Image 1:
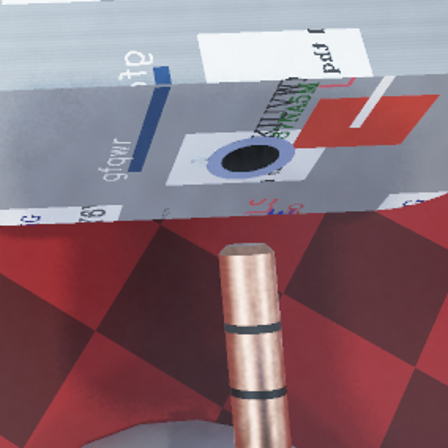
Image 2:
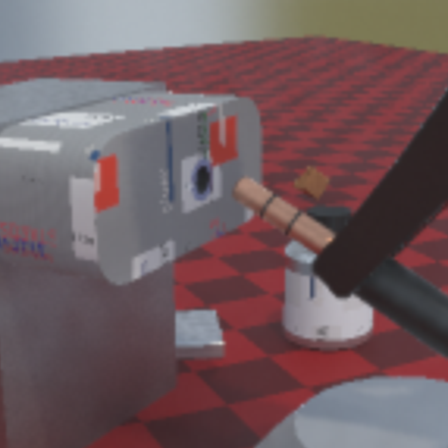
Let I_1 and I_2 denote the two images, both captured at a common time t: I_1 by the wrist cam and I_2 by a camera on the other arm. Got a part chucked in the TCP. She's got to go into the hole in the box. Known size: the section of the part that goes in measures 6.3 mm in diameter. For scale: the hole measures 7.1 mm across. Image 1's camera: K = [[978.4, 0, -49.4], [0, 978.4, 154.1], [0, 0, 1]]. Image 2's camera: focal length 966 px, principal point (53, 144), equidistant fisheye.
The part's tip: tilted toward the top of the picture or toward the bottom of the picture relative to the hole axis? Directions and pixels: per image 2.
Up

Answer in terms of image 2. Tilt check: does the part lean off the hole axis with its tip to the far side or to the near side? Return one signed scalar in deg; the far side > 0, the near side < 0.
-11

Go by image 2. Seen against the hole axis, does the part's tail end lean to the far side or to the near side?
Far side

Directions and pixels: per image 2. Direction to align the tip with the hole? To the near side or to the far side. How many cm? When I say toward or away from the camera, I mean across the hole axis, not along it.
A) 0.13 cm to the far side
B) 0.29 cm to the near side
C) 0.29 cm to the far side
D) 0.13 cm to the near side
C

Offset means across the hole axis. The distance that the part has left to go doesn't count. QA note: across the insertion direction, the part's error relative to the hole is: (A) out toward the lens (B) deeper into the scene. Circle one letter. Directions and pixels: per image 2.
A

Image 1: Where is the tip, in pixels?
(245, 244)

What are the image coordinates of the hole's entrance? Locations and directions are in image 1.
(250, 158)

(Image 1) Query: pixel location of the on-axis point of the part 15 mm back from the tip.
(256, 372)

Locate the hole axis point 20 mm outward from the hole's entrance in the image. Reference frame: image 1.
(283, 311)

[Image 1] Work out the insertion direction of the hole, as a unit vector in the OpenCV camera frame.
[-0.04, -0.87, 0.49]

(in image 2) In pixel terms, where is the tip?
(237, 185)

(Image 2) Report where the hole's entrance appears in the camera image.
(202, 179)

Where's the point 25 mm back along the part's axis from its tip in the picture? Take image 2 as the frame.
(322, 242)

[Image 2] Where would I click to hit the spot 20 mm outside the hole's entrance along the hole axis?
(273, 187)

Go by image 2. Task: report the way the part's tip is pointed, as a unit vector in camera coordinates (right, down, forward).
[-0.73, -0.51, 0.45]

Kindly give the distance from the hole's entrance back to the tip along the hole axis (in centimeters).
1.17

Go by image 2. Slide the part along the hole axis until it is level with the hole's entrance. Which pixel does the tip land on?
(196, 181)

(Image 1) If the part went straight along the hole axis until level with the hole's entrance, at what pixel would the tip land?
(227, 158)
